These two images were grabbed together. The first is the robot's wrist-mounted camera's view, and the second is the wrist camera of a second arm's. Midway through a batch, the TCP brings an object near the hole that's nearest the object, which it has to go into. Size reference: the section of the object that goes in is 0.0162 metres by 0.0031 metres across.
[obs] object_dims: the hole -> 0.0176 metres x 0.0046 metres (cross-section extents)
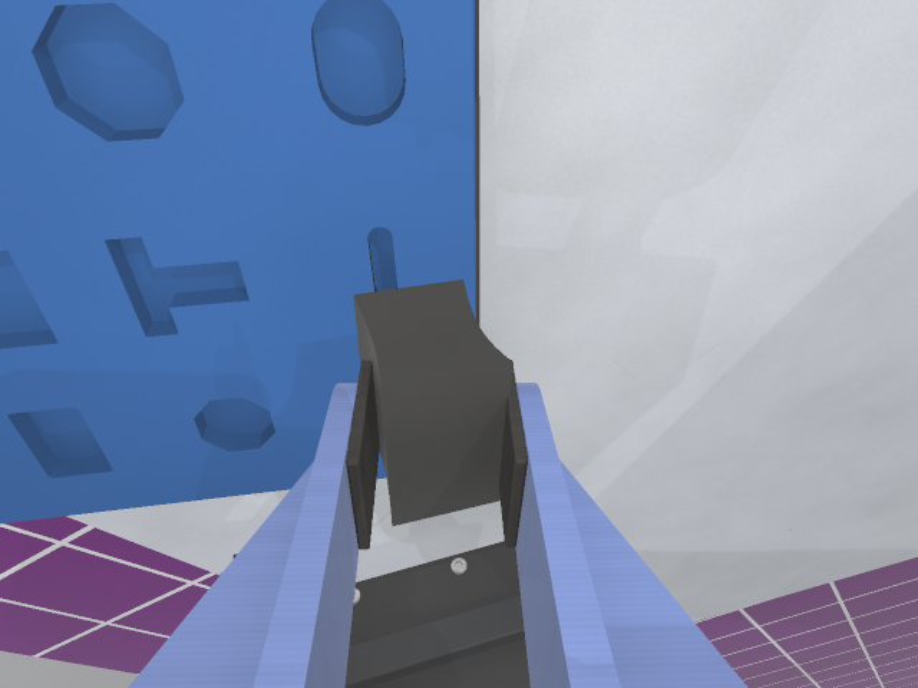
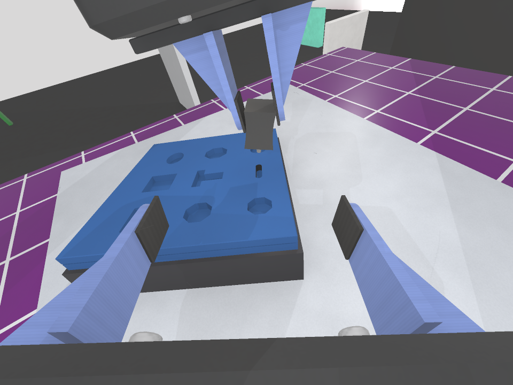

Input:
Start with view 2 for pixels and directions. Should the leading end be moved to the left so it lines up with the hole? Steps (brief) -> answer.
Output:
Leading end at [259, 148], hole at [258, 170]
Gap along the axis ≈ 18.9 mm
Pushed straight in, it lands at [262, 172]
Its miss has a component of 3.5 px to the right
Scale that way ≈ 1.41 px/mm
Offset = 3.5 / 1.41 = 2.5 mm
Final answer: yes

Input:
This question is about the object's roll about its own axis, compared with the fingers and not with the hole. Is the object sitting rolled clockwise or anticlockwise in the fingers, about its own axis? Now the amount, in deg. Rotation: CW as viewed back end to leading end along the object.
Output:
0°

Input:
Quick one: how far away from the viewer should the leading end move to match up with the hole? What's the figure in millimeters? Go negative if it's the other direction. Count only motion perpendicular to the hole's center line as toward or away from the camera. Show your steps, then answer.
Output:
View 2: leading end at [259, 148], hole at [258, 170]
View 1: leading end at [404, 337], hole at [383, 269]
Let g be the gap along the axis, d the offset away from view 2's camera, and s the offset to the right in view 2
s ≈ 2.5 mm
In view 2 it looks 14.4 mm out along the axis: 0.84 g + 0.54 d - 0.01 s = 14.4
In view 1 it looks 11.7 mm out along the axis: 0.51 g - 0.86 d - 0.09 s = 11.7
Solving: g = 18.9 mm, d = -2.7 mm
Final answer: +2.7

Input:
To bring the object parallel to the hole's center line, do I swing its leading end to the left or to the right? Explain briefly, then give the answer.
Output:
Leading end at [259, 148]
20 mm back along its center line: [260, 117]
If it were straight, that would be at [254, 117]
The difference has a component of 5.5 px to the right
At about 1.7 px/mm, that's 5.5 / 1.7 = 3.2 mm
Its back end leans asin(3.2 / 20) = 9° that way, so its leading end points to the left
Final answer: right

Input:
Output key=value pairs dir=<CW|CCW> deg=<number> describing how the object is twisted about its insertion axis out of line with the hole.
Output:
dir=CW deg=2

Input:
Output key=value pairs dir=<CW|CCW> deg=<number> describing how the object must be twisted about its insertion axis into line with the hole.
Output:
dir=CCW deg=2

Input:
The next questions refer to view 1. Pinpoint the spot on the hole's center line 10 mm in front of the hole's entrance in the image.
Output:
[385, 297]

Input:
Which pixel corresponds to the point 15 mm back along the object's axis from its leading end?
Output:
[426, 394]

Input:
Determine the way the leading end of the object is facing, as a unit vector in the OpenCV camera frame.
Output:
[-0.29, -0.58, 0.76]

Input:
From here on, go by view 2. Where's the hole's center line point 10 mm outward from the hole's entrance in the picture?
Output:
[256, 158]

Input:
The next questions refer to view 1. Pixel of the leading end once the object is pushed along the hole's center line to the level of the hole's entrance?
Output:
[398, 279]

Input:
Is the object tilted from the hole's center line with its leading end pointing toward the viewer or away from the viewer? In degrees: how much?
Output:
away, 1°
